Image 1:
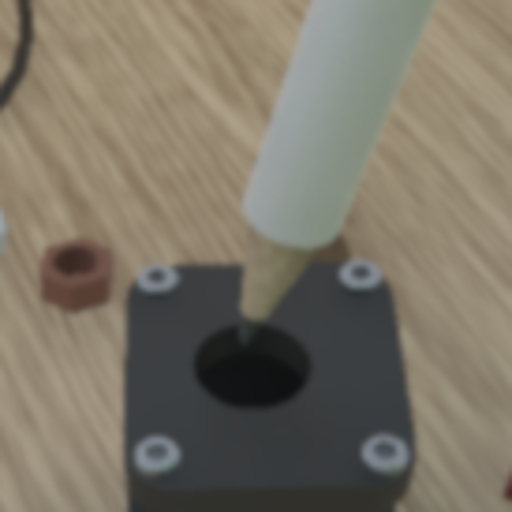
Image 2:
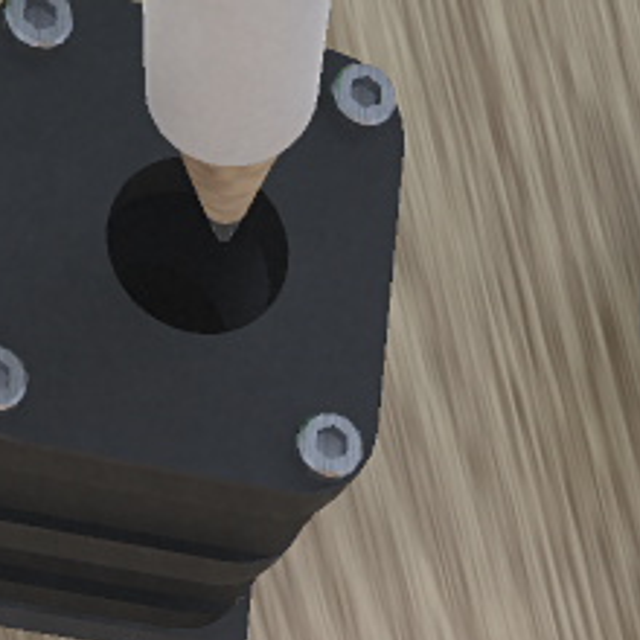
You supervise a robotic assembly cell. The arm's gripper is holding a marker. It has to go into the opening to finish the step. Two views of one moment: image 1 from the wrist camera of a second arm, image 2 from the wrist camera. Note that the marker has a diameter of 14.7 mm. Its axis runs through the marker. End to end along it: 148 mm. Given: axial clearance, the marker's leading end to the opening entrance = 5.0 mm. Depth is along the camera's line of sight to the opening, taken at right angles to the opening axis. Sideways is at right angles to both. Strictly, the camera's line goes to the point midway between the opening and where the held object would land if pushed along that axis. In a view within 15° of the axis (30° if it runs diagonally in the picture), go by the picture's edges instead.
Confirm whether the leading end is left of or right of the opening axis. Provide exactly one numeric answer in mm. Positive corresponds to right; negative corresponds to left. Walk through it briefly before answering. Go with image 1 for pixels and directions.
Leading end at (243, 339), opening at (251, 365)
Gap along the axis ≈ 5.0 mm
Pushed straight in, it lands at (242, 360)
Its miss has a component of 9.4 px left
Scale that way ≈ 6.17 px/mm
Offset = 9.4 / 6.17 = 1.5 mm
Answer: -1.5

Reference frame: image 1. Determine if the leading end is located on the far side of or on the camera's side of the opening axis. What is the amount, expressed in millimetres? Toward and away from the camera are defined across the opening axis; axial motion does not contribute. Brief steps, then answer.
Image 1: leading end at (243, 339), opening at (251, 365)
Image 2: leading end at (223, 234), opening at (198, 244)
Let g be the gap along the axis, d the offset away from image 1's camera, and s the offset to the right in image 1
s ≈ -1.5 mm
In image 1 it looks 4.0 mm out along the axis: 0.67 g + 0.74 d = 4.0
In image 2 it looks 2.0 mm out along the axis: 0.5 g - 0.84 d - 0.22 s = 2.0
Solving: g = 4.9 mm, d = 0.9 mm
Answer: 0.9 mm to the far side

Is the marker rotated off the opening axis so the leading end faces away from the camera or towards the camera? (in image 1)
towards

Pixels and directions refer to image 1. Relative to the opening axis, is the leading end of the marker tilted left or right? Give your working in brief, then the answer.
Leading end at (243, 339)
50 mm back along its center line: (342, 81)
If it were straight, that would be at (256, 81)
The difference has a component of 86.3 px right
At about 7.61 px/mm, that's 86.3 / 7.61 = 11.3 mm
Its tail end leans asin(11.3 / 50) = 13° that way, so its leading end points left
Answer: left
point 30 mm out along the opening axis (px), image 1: (259, 227)
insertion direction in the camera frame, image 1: [0.08, 0.64, 0.76]
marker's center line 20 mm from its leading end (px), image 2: (229, 127)
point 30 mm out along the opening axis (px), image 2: (283, 85)
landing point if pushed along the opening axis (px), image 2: (211, 257)

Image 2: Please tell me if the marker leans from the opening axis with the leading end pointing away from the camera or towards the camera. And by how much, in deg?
6 deg away

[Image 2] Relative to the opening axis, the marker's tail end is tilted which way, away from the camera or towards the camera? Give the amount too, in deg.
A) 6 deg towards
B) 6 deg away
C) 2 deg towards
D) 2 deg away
A
